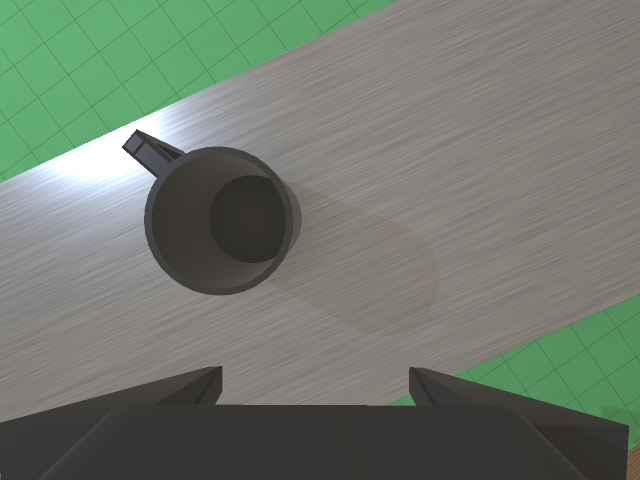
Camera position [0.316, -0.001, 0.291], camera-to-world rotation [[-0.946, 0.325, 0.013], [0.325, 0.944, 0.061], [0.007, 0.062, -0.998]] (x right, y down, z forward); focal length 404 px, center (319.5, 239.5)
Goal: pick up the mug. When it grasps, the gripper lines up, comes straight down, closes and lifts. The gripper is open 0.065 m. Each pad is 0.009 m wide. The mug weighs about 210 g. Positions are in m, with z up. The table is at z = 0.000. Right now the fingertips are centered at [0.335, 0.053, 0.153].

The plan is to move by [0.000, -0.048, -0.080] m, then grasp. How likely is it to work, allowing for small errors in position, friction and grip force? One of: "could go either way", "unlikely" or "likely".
likely

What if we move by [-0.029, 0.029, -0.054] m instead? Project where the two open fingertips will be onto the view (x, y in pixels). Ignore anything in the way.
[325, 369] and [459, 369]

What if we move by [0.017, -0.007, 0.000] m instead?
[170, 375] and [357, 376]

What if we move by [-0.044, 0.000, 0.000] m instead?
[341, 338] and [527, 339]
